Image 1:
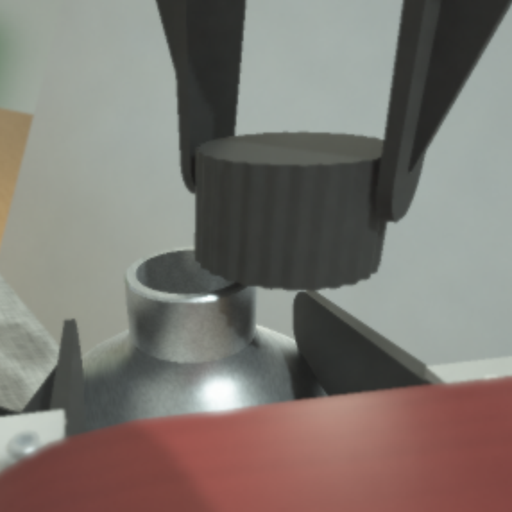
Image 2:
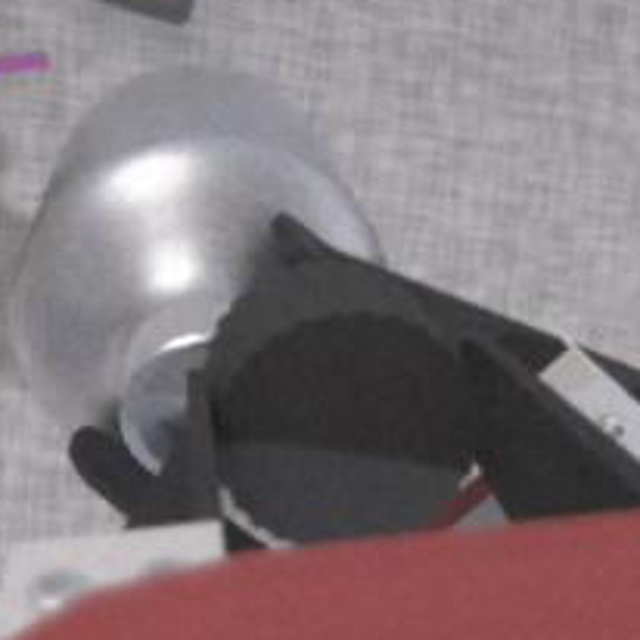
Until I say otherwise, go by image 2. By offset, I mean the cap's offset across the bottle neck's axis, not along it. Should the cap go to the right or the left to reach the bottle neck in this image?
The left
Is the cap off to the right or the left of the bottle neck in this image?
The right
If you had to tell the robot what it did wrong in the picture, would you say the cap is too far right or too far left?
I'd say it's too far right.
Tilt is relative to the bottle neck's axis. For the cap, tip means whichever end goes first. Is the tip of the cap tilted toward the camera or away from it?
away
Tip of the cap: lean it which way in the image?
Right
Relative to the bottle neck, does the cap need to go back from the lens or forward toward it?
Back from the lens, 5.9 mm.
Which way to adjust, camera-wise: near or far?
Far.
